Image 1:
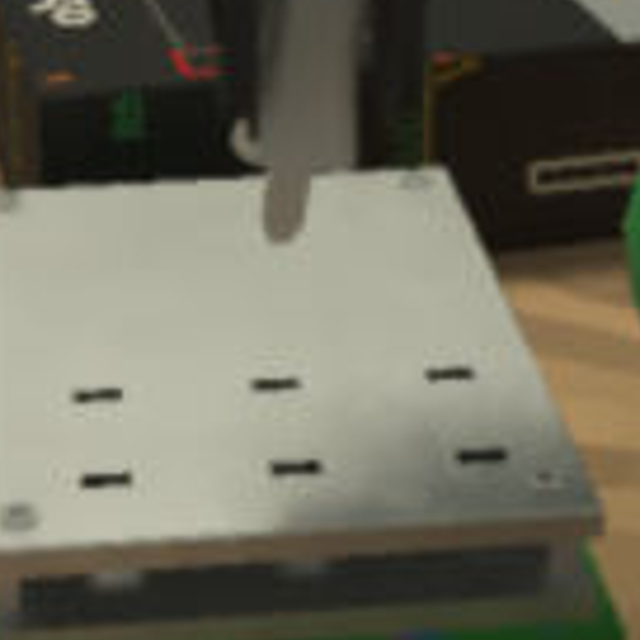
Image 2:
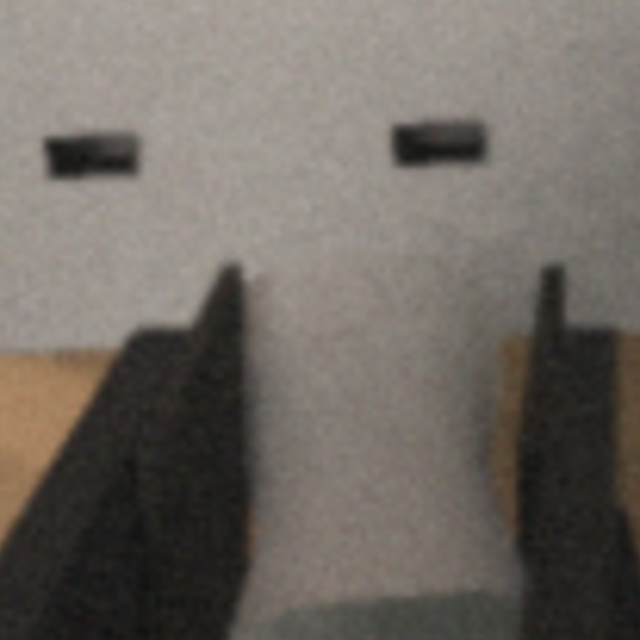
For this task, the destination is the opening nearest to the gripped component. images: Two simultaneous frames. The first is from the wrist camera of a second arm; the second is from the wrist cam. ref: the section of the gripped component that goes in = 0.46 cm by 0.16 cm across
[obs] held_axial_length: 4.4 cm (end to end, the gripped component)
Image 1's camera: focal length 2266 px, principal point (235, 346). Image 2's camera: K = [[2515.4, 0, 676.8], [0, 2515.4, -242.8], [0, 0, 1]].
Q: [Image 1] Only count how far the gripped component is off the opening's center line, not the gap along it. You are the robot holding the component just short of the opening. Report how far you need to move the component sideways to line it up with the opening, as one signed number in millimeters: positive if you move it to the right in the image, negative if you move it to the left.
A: +1.9 mm
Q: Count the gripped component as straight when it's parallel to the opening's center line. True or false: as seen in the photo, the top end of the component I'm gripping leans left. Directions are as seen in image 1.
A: False
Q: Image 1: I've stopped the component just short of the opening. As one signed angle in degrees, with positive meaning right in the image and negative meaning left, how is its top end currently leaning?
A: 9°
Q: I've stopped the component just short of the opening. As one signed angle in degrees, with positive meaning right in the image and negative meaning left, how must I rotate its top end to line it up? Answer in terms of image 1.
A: -9°
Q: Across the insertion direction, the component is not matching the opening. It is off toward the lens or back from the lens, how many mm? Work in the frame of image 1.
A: Back from the lens, 1.4 mm.
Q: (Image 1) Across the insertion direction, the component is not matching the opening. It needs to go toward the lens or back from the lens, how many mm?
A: Toward the lens, 1.4 mm.
